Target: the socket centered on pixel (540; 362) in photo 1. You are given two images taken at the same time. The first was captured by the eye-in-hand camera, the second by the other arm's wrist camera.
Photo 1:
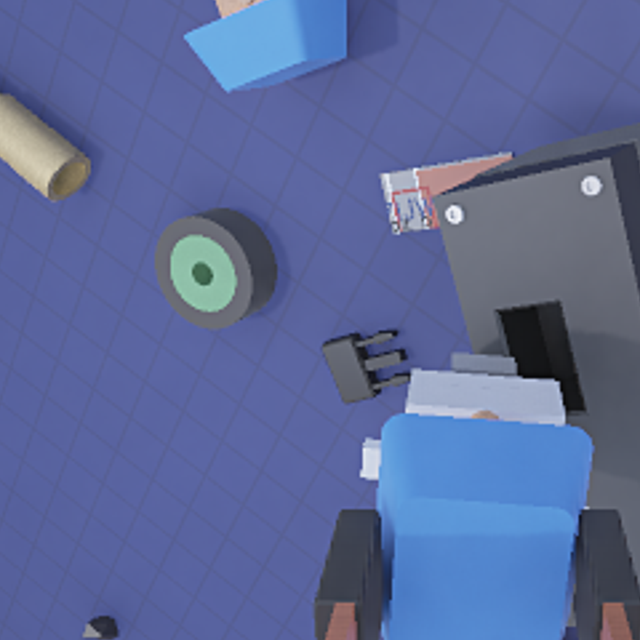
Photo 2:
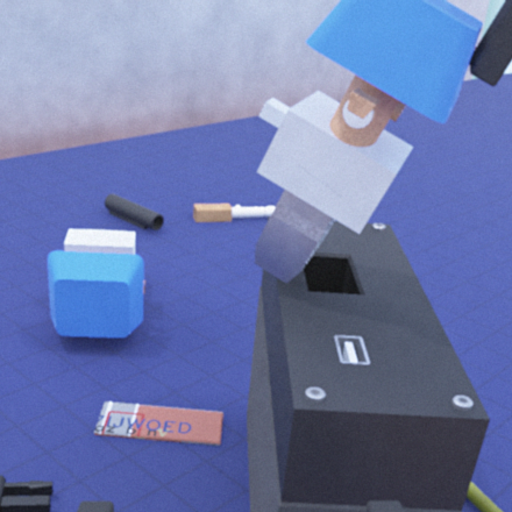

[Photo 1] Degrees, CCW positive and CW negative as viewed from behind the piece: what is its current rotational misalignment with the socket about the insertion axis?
-20°

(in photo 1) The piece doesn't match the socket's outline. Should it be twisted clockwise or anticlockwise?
anticlockwise

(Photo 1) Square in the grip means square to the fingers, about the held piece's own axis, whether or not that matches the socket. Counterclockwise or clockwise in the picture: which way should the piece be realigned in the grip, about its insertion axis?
counterclockwise

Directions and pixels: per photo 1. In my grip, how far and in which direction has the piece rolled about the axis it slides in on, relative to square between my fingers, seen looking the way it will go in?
5° clockwise

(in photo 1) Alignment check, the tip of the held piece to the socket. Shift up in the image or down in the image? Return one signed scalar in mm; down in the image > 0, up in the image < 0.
-10

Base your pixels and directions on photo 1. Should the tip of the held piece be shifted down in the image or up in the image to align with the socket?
up

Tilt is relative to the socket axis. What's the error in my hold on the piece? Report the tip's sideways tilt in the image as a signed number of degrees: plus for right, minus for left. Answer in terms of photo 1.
-21°

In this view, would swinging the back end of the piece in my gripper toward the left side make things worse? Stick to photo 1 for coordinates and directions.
No

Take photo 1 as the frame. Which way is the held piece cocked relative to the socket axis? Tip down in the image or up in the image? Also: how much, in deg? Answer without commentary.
0°
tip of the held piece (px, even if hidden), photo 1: (478, 395)
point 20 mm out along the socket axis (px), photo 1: (515, 390)
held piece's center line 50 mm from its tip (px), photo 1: (478, 488)
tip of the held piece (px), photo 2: (279, 261)
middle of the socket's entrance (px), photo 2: (329, 271)
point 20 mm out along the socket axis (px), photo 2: (338, 214)
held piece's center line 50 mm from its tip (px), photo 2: (358, 121)
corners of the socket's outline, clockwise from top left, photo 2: (300, 252), (348, 255), (361, 293), (308, 290)
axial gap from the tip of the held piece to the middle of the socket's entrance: 5 mm
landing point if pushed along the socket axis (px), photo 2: (278, 275)
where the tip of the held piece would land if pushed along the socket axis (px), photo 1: (485, 388)

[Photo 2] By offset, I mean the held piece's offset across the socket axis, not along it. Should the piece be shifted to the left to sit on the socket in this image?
No

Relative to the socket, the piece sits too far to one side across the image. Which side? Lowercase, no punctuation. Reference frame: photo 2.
left
